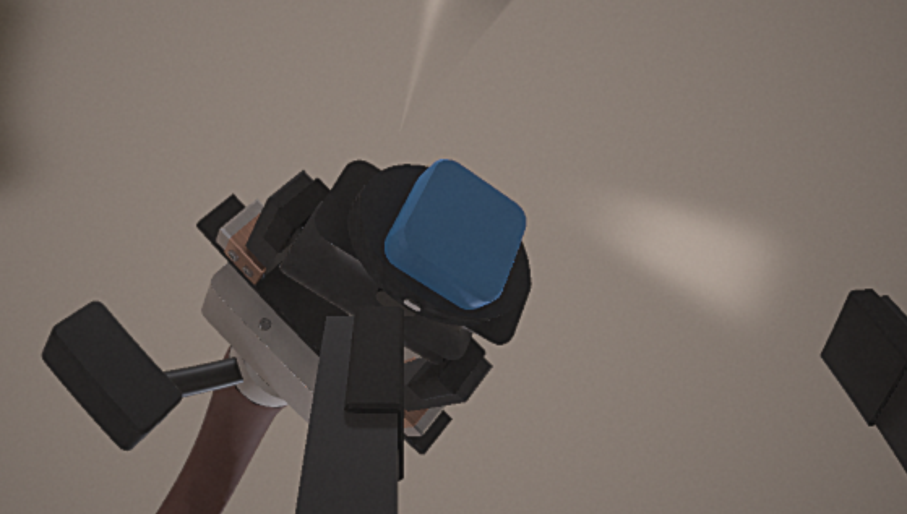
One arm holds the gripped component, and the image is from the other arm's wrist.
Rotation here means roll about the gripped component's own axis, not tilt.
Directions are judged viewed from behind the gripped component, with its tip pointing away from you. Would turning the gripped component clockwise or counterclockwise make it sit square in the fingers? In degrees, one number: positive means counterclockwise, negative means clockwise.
15
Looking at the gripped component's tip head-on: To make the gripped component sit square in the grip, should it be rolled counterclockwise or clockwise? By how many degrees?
15° clockwise
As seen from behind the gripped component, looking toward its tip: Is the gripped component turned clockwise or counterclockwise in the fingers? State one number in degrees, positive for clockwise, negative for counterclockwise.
15
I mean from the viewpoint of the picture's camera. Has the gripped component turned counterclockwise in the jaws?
Yes
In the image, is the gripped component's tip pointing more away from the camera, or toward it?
Toward
